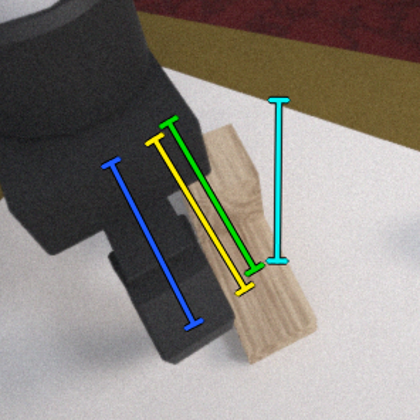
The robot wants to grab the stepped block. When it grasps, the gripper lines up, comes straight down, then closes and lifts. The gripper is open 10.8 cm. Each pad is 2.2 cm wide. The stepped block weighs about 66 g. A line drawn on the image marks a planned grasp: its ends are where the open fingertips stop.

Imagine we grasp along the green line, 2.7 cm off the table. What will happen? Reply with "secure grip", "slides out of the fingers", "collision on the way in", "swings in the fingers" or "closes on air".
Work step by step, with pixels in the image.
Open fingertips: [168, 122] and [254, 269]
Way in: clear.
The fingers overlap it by 3.2 cm from their tips.
Width at the pads: 3.5 cm
Once gripped, the pads press on it head-on.
Weight: about 66 g
Center of mass: [231, 223], 1.6 cm horizontally from the middle of where it's gripped
The pads can hold that.
Answer: secure grip
